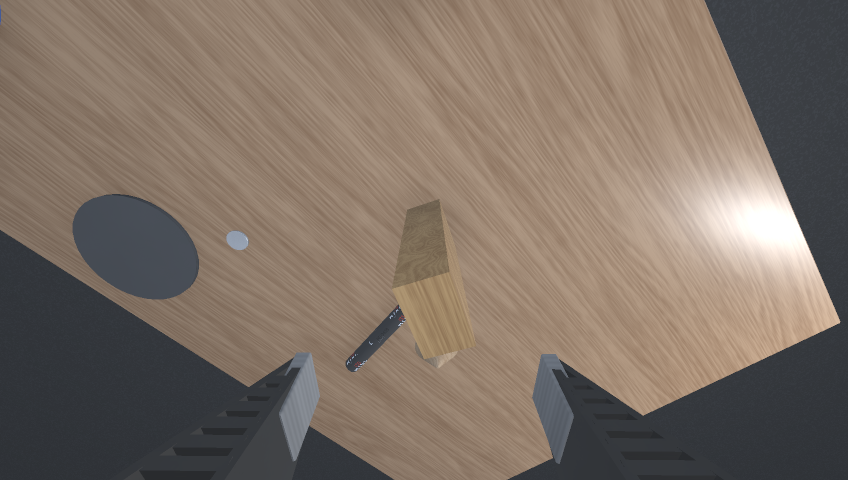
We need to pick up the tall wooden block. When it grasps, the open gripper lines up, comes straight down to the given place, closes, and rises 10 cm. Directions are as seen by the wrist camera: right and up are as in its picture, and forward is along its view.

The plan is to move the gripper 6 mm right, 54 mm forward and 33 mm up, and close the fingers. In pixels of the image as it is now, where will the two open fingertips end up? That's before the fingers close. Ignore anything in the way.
(364, 264) and (507, 264)

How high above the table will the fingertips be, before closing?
108 mm

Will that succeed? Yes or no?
Yes

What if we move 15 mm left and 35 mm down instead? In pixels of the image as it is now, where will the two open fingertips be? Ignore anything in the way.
(273, 477) and (492, 479)

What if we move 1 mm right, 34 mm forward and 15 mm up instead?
(346, 306) and (510, 307)

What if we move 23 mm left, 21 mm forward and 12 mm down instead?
(279, 381) and (460, 382)
